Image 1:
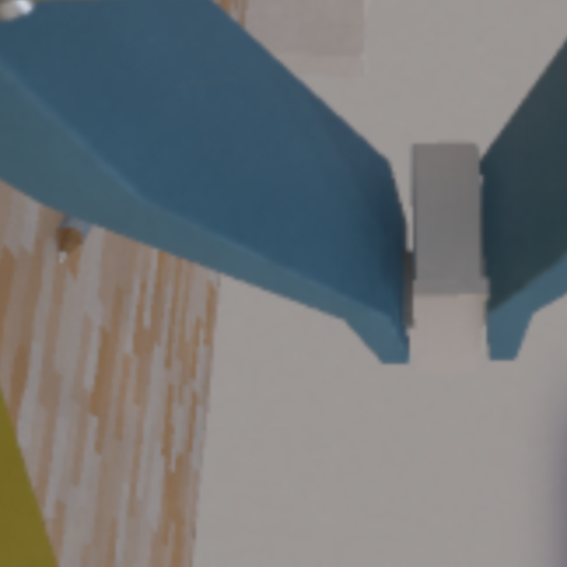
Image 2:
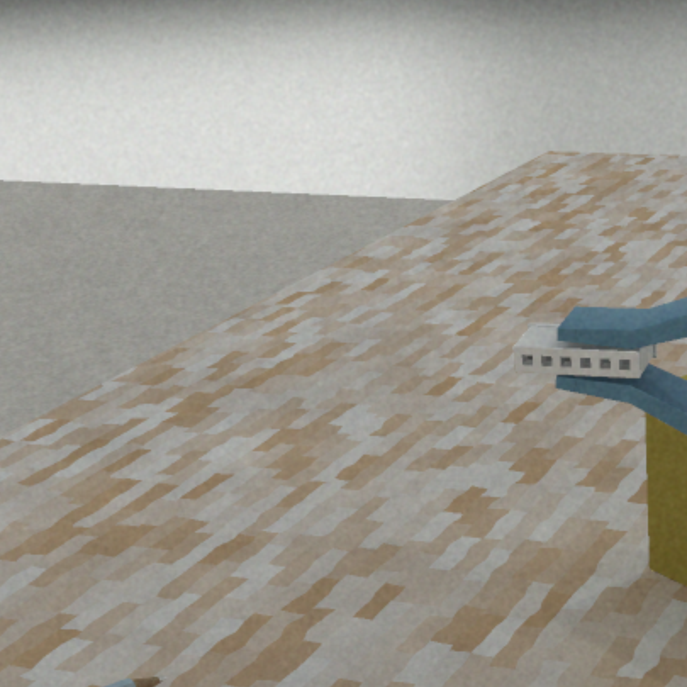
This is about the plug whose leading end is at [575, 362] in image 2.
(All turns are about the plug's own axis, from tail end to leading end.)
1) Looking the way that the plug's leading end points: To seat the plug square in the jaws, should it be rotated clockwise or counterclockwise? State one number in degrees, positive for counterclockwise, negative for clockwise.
4
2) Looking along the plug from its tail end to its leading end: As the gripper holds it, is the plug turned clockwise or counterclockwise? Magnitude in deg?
Clockwise, 4 deg
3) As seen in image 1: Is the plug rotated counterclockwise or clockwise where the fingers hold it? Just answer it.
Clockwise
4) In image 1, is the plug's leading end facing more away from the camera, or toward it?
Away
